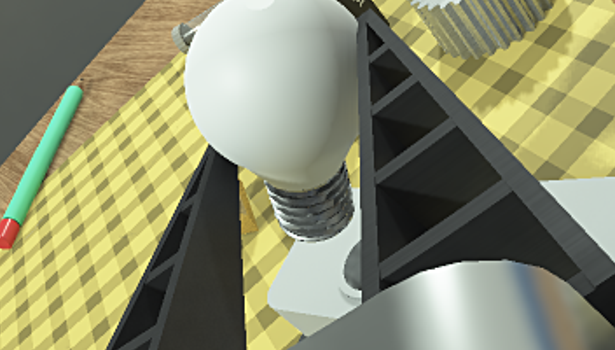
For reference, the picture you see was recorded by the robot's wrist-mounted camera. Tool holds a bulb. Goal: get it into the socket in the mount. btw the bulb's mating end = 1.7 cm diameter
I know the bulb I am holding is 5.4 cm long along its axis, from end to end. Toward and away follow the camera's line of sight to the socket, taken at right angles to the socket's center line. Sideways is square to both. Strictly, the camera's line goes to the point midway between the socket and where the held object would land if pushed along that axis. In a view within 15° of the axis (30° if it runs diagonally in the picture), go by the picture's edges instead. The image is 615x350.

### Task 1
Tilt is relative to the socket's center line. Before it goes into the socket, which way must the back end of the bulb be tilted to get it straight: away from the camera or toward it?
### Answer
The back end must be tilted 18° away from the camera.

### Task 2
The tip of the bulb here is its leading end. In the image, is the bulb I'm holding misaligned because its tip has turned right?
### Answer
No

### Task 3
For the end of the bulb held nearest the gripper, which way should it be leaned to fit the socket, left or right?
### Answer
left

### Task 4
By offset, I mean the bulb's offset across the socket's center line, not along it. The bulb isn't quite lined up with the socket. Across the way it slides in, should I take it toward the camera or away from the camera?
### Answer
away

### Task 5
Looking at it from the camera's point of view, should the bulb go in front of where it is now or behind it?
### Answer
behind
